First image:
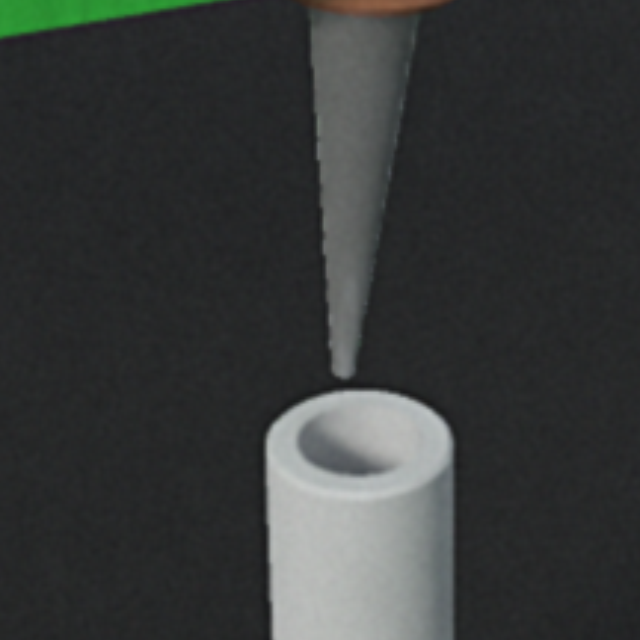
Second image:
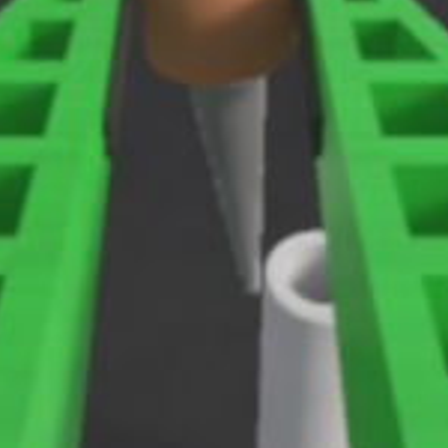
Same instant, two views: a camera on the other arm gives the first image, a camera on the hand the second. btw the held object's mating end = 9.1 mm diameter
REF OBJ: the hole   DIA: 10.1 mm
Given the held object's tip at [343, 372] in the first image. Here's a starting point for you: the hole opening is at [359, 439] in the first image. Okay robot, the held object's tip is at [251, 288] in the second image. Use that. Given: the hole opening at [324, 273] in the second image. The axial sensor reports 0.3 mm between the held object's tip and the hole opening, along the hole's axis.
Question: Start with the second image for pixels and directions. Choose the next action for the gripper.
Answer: Tilt the held object's upper end 6° right and 3° closer to the camera, pivoting on its tip. Shift the held object 8.8 mm right and 3.6 mm farther from the camera. Then push it straight in.

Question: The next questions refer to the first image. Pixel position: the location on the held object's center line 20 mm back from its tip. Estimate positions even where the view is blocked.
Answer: [356, 150]

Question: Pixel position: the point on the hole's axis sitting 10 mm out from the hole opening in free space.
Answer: [357, 332]

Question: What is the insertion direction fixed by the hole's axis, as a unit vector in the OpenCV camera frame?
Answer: [0.02, 0.91, 0.42]

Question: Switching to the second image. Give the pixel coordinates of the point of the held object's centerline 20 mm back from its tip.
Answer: [235, 155]

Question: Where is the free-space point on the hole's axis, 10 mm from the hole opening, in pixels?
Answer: [329, 212]

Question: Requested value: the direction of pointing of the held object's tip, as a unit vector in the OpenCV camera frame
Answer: [0.11, 0.89, 0.44]

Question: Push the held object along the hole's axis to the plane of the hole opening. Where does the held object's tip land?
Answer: [251, 290]

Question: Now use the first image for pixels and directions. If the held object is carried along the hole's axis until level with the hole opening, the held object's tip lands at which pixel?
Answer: [343, 375]
